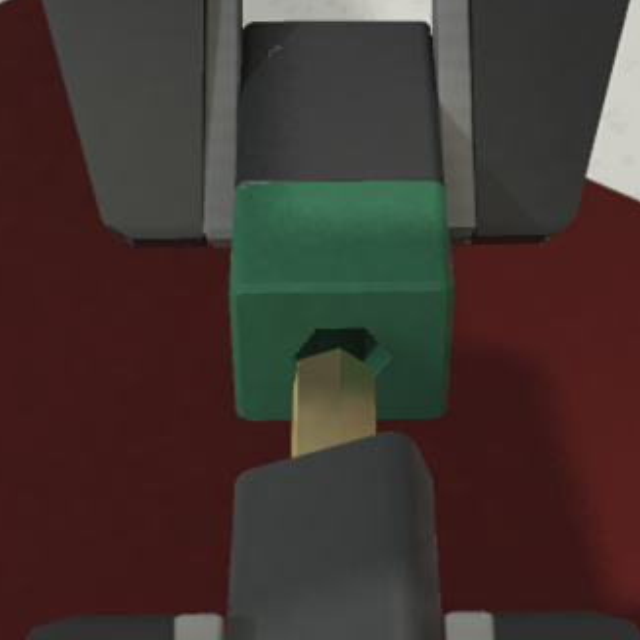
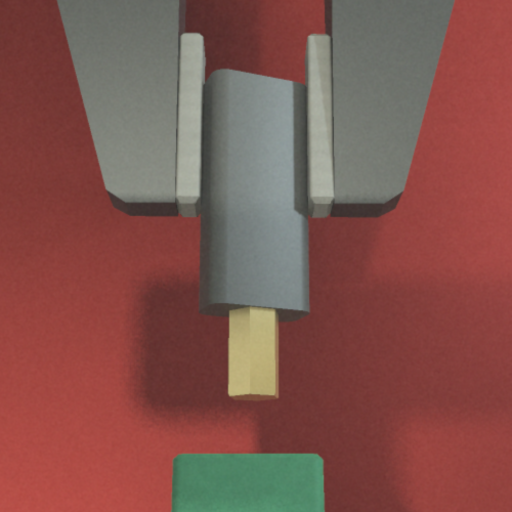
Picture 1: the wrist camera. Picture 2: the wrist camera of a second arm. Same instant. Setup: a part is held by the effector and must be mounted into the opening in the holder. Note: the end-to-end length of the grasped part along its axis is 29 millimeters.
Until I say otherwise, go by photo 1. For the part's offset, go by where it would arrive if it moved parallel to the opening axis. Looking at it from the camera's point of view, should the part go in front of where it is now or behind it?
behind
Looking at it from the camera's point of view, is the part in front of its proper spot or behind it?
front
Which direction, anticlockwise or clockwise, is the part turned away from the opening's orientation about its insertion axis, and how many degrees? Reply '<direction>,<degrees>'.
anticlockwise,21
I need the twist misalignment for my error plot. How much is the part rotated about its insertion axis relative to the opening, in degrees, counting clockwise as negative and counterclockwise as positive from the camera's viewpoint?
21°
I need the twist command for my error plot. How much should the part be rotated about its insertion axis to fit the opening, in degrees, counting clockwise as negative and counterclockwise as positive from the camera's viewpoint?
-21°
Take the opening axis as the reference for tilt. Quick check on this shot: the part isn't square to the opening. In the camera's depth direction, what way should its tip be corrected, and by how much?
Toward the camera, 6°
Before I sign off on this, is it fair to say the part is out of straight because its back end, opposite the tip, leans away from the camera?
No
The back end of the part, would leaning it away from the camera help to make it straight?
Yes
